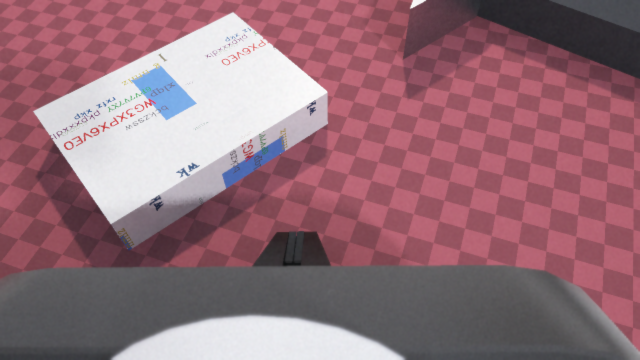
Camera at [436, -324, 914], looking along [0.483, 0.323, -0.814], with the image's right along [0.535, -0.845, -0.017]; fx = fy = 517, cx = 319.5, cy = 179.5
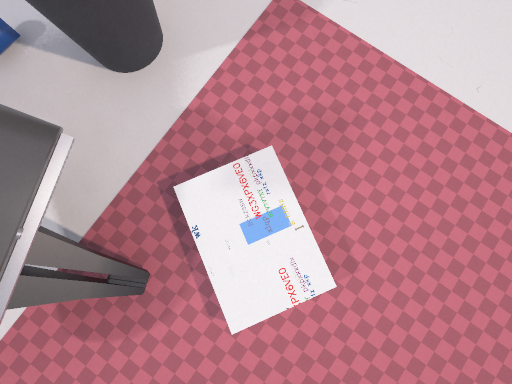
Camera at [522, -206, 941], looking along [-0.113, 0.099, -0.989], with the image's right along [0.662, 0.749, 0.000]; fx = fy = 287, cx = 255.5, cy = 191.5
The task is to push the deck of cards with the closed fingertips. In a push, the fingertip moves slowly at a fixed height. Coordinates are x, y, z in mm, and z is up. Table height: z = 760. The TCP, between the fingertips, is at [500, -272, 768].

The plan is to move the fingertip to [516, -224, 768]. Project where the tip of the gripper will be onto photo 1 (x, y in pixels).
[212, 144]

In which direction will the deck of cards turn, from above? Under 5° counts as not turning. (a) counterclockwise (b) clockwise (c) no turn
c
